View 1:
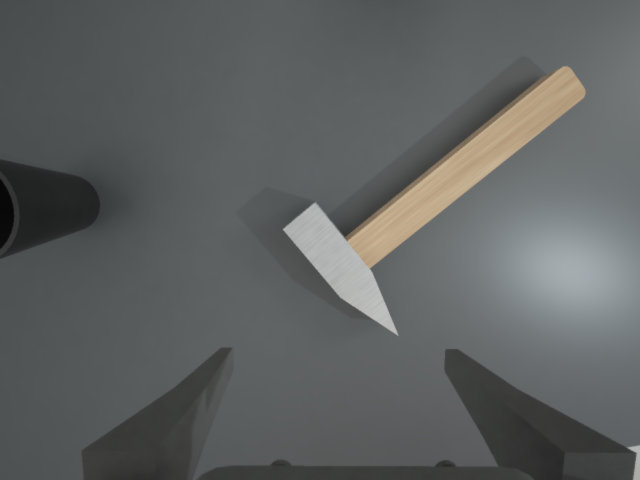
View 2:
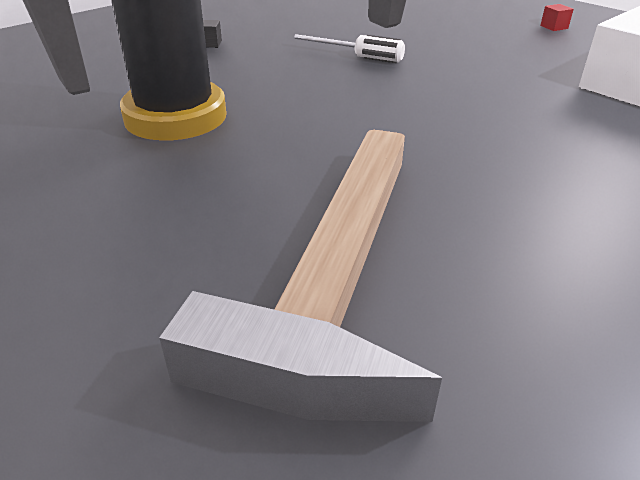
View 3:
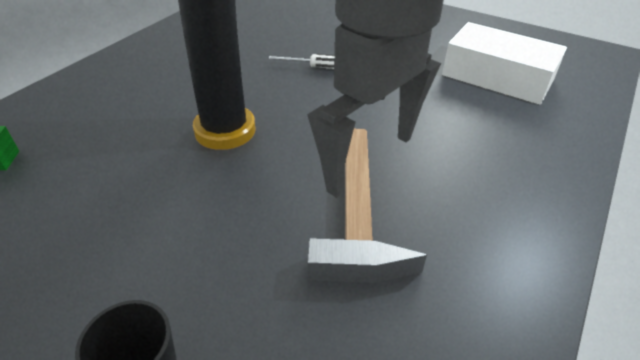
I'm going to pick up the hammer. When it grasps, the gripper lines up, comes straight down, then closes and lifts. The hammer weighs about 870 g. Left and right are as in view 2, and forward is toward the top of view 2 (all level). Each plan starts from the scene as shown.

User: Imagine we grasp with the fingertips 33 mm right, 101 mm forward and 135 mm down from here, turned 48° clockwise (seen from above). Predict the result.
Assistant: The fingers miss it, and close on air.

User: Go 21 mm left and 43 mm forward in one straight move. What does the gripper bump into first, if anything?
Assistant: Nothing

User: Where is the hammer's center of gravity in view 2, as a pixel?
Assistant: (287, 342)
